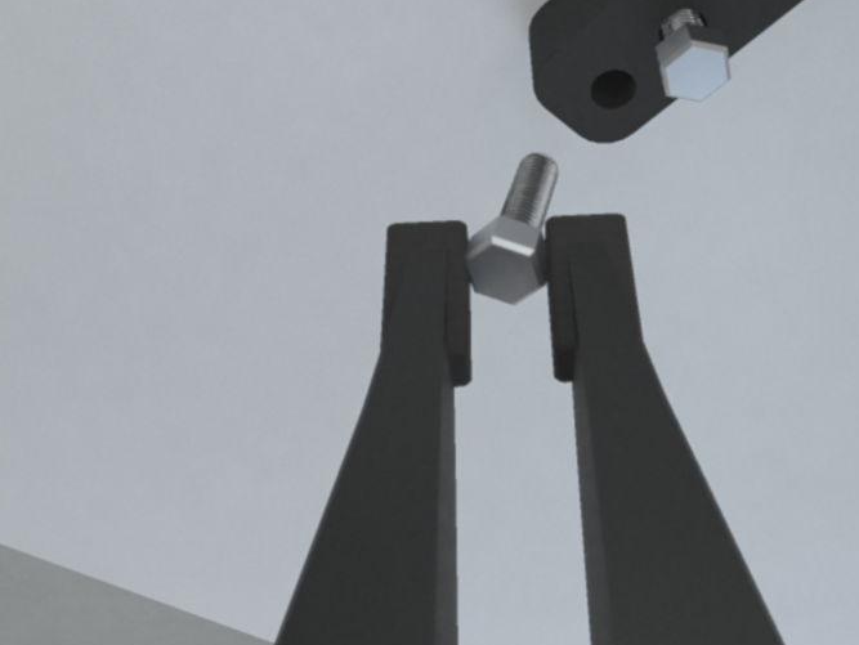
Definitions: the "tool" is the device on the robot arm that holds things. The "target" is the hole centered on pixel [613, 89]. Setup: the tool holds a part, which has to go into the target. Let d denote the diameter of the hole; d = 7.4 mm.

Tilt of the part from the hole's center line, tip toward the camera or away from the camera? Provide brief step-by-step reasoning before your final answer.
Tip at [538, 169]
20 mm back along its center line: [511, 248]
If it were straight, that would be at [547, 268]
The difference has a component of 20.7 px toward the camera
At about 5.54 px/mm, that's 20.7 / 5.54 = 3.7 mm
Its back end leans asin(3.7 / 20) = 11° that way, so its tip points away from the camera
Answer: Away

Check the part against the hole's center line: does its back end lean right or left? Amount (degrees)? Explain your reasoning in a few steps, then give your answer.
Tip at [538, 169]
20 mm back along its center line: [511, 248]
If it were straight, that would be at [547, 268]
The difference has a component of 31.2 px left
At about 7.78 px/mm, that's 31.2 / 7.78 = 4.0 mm
Its back end leans asin(4.0 / 20) = 12° that way, so its tip points right
Answer: Left, 12 degrees

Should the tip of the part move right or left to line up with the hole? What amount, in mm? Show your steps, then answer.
Tip at [538, 169], hole at [613, 89]
Gap along the axis ≈ 18.7 mm
Pushed straight in, it lands at [532, 94]
Its miss has a component of 80.8 px left
Scale that way ≈ 6.34 px/mm
Offset = 80.8 / 6.34 = 12.7 mm
Answer: Right, 12.7 mm
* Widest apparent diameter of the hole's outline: 47 px
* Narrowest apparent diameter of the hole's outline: 38 px
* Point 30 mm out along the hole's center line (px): [638, 217]
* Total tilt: 16 degrees
